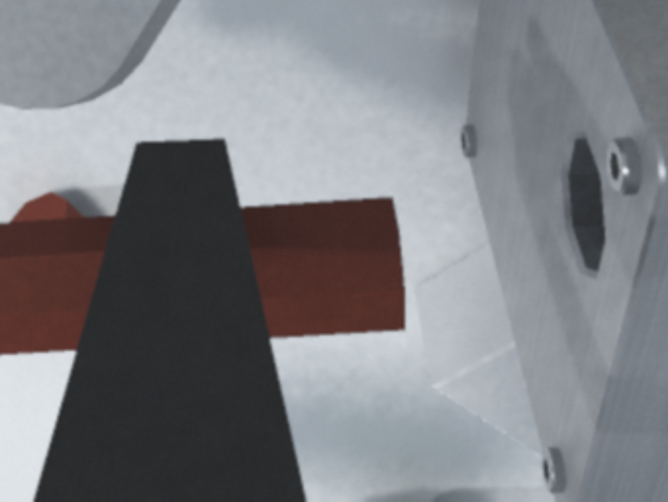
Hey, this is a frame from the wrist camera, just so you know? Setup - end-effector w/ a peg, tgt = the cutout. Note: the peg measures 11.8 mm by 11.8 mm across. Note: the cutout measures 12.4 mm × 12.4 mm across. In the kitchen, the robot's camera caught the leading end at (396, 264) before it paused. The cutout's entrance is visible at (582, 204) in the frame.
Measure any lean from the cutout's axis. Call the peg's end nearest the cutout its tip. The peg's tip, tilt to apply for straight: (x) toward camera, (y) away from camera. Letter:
y

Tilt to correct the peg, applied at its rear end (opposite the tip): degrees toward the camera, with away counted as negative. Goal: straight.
2°

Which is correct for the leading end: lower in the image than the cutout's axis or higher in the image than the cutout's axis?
Lower

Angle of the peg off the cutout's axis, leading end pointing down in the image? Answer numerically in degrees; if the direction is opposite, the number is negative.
-1

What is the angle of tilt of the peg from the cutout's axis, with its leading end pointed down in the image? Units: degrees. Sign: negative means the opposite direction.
-1

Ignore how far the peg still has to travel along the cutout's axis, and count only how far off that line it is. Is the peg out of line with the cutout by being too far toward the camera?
Yes

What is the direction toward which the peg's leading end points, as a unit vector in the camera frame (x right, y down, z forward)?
[1.00, -0.07, -0.04]

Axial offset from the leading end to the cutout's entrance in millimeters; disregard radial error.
18.3 mm

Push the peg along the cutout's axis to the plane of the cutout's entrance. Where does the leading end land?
(597, 254)

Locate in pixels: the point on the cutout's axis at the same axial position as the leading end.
(388, 213)

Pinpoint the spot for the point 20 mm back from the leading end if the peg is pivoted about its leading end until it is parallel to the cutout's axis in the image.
(178, 274)
